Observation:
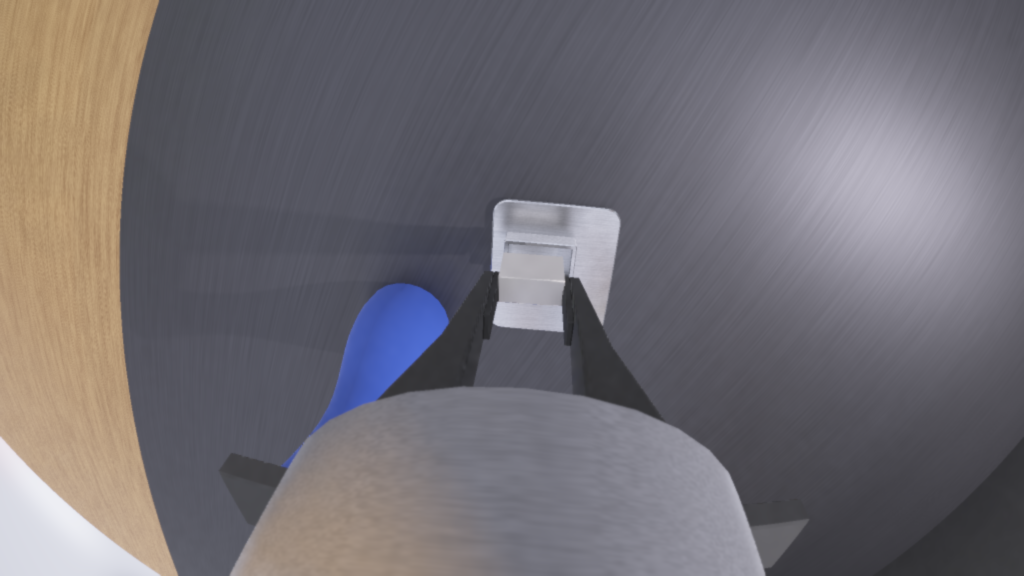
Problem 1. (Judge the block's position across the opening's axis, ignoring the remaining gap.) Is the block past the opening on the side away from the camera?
No
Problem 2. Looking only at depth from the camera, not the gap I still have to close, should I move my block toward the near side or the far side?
Toward the far side.
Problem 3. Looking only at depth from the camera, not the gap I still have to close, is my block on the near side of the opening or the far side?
It's on the near side.
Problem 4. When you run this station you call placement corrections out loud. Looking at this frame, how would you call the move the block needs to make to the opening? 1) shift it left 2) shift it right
2
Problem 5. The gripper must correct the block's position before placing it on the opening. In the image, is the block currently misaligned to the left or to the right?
To the left
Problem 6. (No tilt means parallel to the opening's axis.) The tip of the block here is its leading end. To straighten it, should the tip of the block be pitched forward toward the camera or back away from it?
The tip should be pitched back away from the camera.
